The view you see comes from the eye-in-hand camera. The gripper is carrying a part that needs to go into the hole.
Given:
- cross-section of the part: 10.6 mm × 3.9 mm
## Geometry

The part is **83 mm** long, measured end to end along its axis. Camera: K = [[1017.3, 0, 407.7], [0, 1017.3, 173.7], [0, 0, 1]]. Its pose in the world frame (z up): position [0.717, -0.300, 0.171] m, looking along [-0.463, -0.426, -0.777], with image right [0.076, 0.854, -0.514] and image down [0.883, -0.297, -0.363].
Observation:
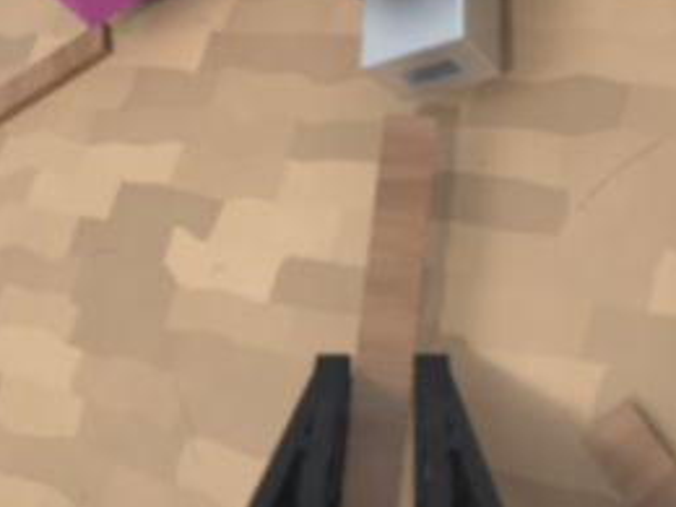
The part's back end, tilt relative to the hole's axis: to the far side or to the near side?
Far side
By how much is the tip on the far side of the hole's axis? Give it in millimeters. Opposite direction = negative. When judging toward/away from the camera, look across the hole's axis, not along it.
4.3
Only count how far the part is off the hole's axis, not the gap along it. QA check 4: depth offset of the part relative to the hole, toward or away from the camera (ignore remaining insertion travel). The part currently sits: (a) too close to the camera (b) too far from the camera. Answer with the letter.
b
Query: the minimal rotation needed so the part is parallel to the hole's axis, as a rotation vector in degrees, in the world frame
[0, 0, 5]
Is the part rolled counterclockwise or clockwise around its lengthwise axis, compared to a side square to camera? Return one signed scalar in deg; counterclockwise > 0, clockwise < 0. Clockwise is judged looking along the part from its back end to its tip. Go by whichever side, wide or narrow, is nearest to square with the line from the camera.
3
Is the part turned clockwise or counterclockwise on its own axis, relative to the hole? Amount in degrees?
Clockwise, 31°
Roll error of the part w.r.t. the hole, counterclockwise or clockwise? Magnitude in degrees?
Clockwise, 31°
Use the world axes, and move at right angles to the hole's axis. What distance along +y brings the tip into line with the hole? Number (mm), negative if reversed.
5.5
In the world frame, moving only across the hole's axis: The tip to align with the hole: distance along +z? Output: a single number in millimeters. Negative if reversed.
1.7
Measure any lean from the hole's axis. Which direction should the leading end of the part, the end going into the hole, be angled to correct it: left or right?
left
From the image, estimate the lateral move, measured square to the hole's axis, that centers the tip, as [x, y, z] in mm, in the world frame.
[0.6, 5.5, 1.7]
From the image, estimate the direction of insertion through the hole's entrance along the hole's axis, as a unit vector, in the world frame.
[-0.99, 0.11, 0.00]
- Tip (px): (410, 119)
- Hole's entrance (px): (430, 72)
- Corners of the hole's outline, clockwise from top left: (398, 74), (450, 59), (463, 71), (411, 85)
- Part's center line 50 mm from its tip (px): (383, 364)
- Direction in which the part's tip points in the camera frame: [0.10, -0.92, 0.37]
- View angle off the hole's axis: 60°
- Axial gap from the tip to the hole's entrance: 8.5 mm
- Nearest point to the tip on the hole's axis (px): (430, 109)
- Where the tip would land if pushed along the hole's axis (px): (411, 83)
